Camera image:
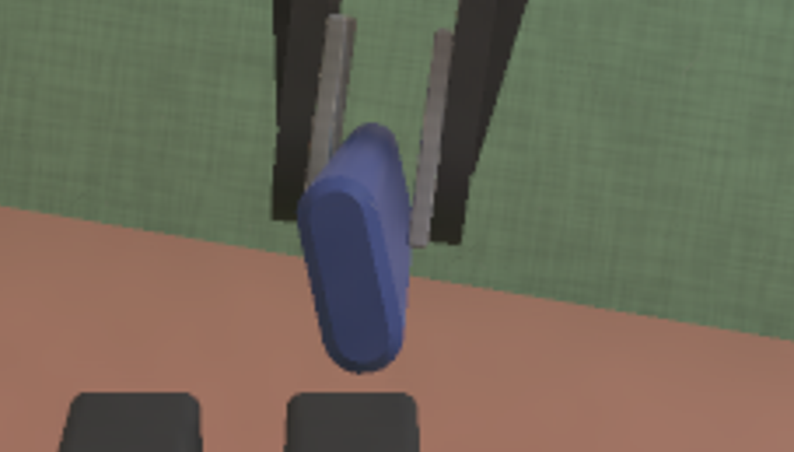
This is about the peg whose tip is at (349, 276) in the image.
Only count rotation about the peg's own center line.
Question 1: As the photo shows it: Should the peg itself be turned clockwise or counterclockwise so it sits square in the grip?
Clockwise

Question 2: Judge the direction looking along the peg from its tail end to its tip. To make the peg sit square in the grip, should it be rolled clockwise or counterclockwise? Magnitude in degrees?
20 degrees counterclockwise
